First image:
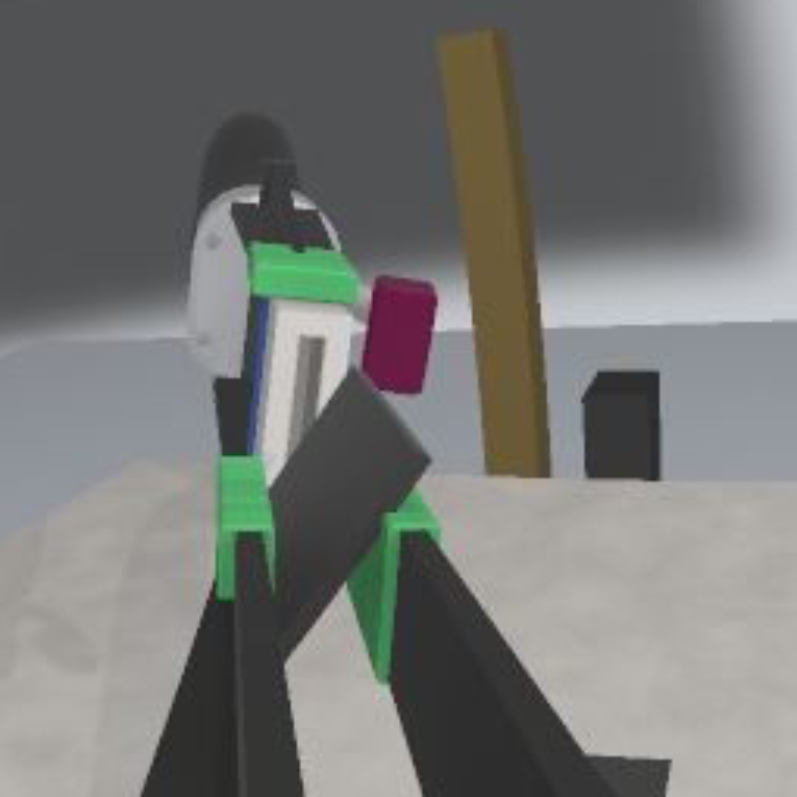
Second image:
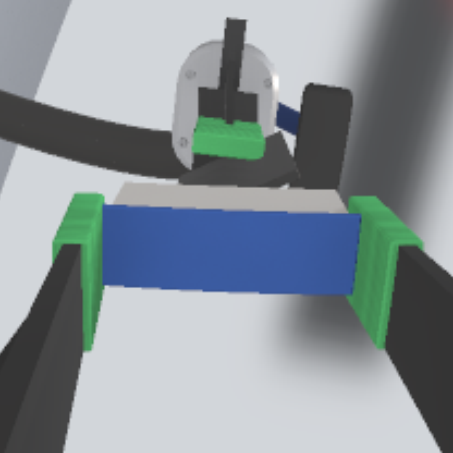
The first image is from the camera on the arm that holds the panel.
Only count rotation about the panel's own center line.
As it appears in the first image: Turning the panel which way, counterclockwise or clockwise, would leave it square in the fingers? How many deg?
counterclockwise, 32°
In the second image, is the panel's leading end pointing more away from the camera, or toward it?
toward
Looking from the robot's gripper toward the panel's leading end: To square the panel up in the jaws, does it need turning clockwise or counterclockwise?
counterclockwise
